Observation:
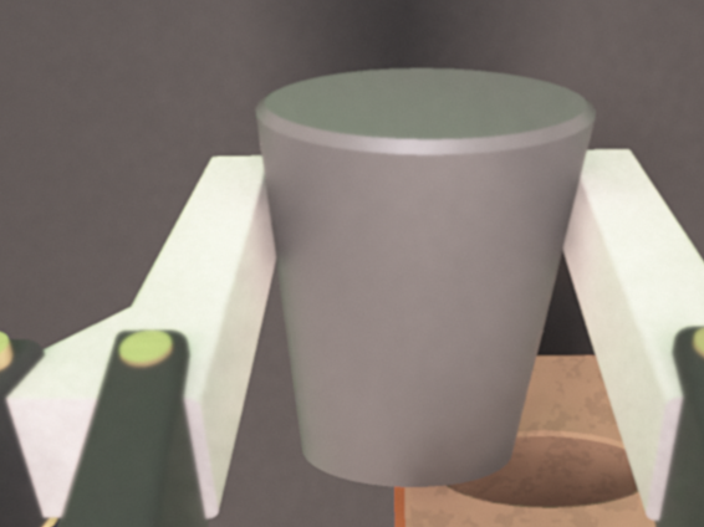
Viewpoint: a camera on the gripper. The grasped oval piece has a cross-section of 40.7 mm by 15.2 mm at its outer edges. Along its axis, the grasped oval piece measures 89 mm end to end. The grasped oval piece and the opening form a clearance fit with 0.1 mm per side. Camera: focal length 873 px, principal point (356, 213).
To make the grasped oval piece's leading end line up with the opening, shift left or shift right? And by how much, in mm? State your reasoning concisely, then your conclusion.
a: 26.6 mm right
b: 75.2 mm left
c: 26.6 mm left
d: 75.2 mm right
Tip at (406, 452), opening at (544, 468)
Gap along the axis ≈ 2.4 mm
Pushed straight in, it lands at (406, 459)
Its miss has a component of 138.1 px left
Scale that way ≈ 5.2 px/mm
Offset = 138.1 / 5.2 = 26.6 mm
=> a

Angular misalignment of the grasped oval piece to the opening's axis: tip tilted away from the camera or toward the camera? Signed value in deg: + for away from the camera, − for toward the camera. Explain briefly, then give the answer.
If it were straight, the grasped oval piece would be seen about 34° from end-on
It's seen about 27° from end-on
Its rear end leans 34 - 27 = 7° toward the camera, so its tip points away from the camera
=> 7

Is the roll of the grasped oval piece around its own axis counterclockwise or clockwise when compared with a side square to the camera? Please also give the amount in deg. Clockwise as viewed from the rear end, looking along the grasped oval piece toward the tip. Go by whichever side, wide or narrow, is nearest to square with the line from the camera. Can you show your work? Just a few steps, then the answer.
Across its tip, its midline runs from (311, 450) to (502, 454)
Square to the camera, that would run from (312, 445) to (502, 459)
So it's rolled about 3° counterclockwise
=> counterclockwise, 3 deg
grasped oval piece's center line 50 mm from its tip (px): (414, 299)
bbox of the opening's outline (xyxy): [440, 434, 651, 504]
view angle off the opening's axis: 34 deg
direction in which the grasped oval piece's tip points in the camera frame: [0.02, 0.67, 0.74]
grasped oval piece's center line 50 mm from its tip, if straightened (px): (403, 270)
